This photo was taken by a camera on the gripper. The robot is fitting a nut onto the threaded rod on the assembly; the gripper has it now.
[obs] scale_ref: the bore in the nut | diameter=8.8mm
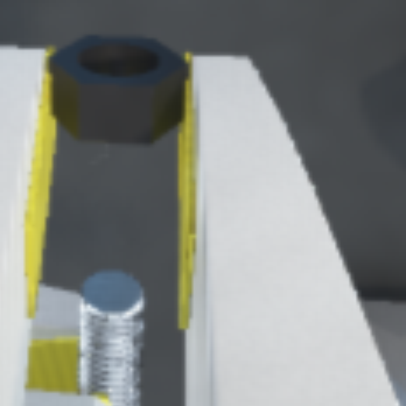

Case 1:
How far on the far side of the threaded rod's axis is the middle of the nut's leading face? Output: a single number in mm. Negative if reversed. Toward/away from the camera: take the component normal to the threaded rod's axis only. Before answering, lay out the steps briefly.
Leading end at [116, 118], threaded rod at [112, 291]
Gap along the axis ≈ 28.5 mm
Pushed straight on, it lands at [111, 310]
Its miss has a component of 18.9 px to the near side
Scale that way ≈ 6.11 px/mm
Offset = 18.9 / 6.11 = 3.1 mm
So: -3.1

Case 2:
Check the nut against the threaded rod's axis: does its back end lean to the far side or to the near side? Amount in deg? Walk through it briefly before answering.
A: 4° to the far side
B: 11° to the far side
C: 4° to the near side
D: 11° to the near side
Leading end at [116, 118]
10 mm back along its center line: [118, 31]
If it were straight, that would be at [118, 39]
The difference has a component of 10.1 px to the far side
At about 5.28 px/mm, that's 10.1 / 5.28 = 1.9 mm
Its back end leans asin(1.9 / 10) = 11° that way, so its leading end points to the near side
So: B

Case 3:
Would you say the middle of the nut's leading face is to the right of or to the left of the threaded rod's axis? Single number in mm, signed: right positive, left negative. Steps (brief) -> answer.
Leading end at [116, 118], threaded rod at [112, 291]
Gap along the axis ≈ 28.5 mm
Pushed straight on, it lands at [111, 310]
Its miss has a component of 0.3 px left
Scale that way ≈ 8.37 px/mm
Offset = 0.3 / 8.37 = 0.0 mm
So: 0.0

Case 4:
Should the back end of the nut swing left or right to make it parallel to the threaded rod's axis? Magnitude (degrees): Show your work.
Leading end at [116, 118]
10 mm back along its center line: [118, 31]
If it were straight, that would be at [118, 39]
The difference has a component of 0.3 px right
At about 9.7 px/mm, that's 0.3 / 9.7 = 0.0 mm
Its back end leans asin(0.0 / 10) = 0° that way
So: 0°
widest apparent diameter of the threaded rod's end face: 63 px
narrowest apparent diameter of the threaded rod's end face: 46 px
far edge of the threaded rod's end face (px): [112, 269]
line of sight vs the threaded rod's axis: 45°
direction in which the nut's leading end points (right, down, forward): [0.00, 0.94, 0.34]
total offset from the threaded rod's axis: 3.1 mm
